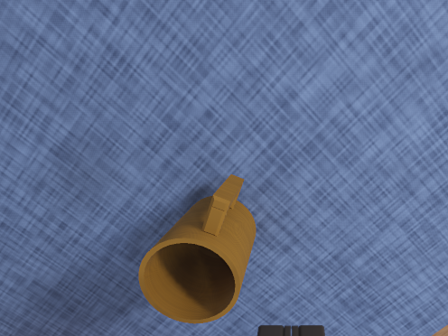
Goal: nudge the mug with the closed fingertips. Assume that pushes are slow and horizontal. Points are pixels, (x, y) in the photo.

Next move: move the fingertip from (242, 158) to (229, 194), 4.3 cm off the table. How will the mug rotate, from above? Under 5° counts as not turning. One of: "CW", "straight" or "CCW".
straight
